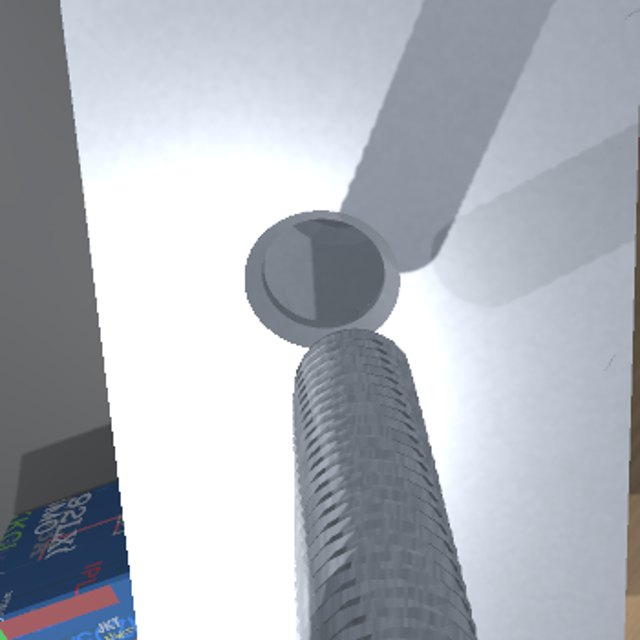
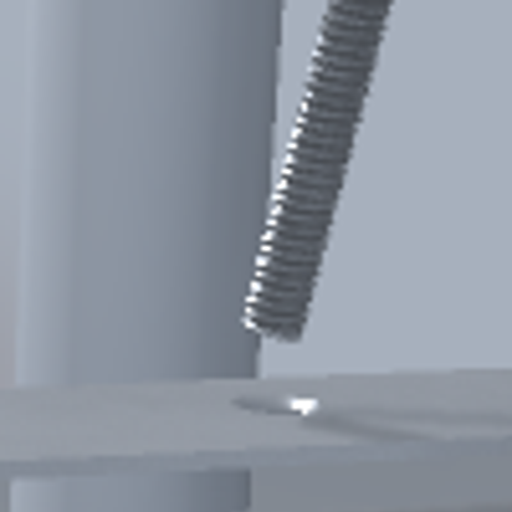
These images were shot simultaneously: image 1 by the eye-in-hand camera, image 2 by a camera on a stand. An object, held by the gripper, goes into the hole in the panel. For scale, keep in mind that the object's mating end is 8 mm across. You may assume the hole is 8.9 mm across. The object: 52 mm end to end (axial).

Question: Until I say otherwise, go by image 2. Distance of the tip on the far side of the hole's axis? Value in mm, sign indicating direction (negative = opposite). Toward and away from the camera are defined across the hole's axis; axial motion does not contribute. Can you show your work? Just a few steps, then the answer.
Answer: Image 2: tip at x=271, y=331, hole at x=276, y=405
Image 1: tip at x=352, y=382, hole at x=322, y=281
Let g be the gap along the axis, d the offset away from image 2's camera, and s the offset to the right in image 2
s ≈ -1.2 mm
In image 2 it looks 8.5 mm out along the axis: 0.98 g + 0.19 d = 8.5
In image 1 it looks 3.2 mm across the axis (right is positive): -0.97 d + 0.25 s = 3.2
Solving: g = 9.4 mm, d = -3.6 mm
Answer: -3.6
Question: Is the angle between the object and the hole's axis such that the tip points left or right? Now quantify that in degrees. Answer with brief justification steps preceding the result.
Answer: Tip at x=271, y=331
30 mm back along its center line: x=339, y=77
If it were straight, that would be at x=288, y=68
The difference has a component of 51.5 px right
At about 8.46 px/mm, that's 51.5 / 8.46 = 6.1 mm
Its back end leans asin(6.1 / 30) = 12° that way, so its tip points left
Answer: 12 degrees left
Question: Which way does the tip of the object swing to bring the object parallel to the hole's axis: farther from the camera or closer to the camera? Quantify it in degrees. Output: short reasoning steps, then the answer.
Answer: If it were straight, the object would be seen about 80° from end-on
It's seen about 78° from end-on
Its back end leans 80 - 78 = 2° closer to the camera, so its tip points farther from the camera
Answer: 2 degrees closer
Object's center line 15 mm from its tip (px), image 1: x=366, y=486
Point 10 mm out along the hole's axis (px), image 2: x=281, y=321
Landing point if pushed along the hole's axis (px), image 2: x=266, y=410
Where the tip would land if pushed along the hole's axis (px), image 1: x=361, y=313
